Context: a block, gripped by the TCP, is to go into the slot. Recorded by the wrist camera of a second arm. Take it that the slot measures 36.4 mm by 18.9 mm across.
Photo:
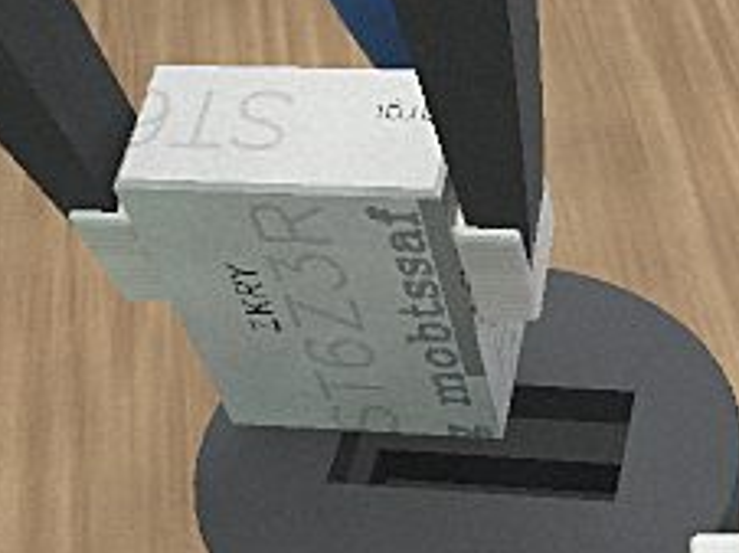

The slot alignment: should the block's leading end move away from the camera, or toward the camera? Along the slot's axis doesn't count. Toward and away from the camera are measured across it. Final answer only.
Toward
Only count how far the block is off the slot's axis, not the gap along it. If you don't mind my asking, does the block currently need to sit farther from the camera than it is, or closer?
closer
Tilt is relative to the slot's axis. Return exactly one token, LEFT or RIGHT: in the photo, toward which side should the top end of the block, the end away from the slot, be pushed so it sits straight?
RIGHT
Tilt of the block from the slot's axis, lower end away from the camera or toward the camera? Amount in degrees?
Away, 9 deg
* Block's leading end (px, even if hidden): (380, 377)
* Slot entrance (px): (482, 436)
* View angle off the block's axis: 39 deg
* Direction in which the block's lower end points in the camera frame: [0.11, 0.46, 0.88]
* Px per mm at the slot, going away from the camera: 5.7
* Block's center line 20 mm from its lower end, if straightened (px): (351, 253)
